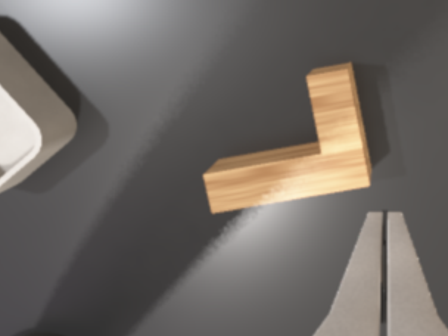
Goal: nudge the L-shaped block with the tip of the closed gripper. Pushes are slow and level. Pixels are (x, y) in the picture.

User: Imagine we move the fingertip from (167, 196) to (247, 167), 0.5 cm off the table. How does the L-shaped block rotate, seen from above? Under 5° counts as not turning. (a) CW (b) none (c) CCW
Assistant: b
